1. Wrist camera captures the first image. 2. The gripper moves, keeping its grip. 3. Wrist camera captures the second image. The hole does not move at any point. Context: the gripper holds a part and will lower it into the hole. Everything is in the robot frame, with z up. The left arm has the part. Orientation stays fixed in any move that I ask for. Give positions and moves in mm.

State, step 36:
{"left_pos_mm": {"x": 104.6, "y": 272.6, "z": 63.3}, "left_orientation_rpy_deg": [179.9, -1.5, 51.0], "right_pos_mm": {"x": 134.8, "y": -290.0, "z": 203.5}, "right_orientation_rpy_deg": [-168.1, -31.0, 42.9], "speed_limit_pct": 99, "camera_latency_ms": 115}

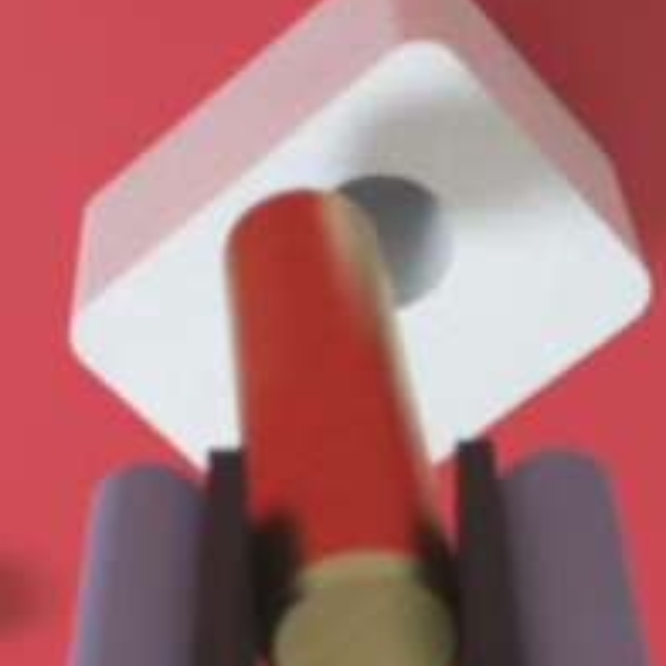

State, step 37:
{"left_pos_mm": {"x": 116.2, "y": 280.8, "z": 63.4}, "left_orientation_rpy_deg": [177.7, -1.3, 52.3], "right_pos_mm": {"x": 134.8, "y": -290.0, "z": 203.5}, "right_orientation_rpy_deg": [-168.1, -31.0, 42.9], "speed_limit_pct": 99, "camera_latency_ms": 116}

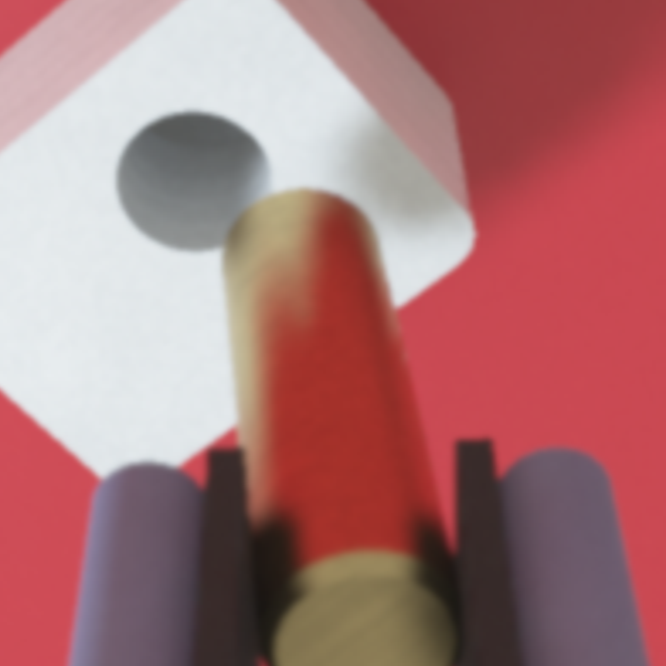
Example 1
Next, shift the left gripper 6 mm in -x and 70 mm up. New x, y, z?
{"x": 110.2, "y": 280.8, "z": 133.4}
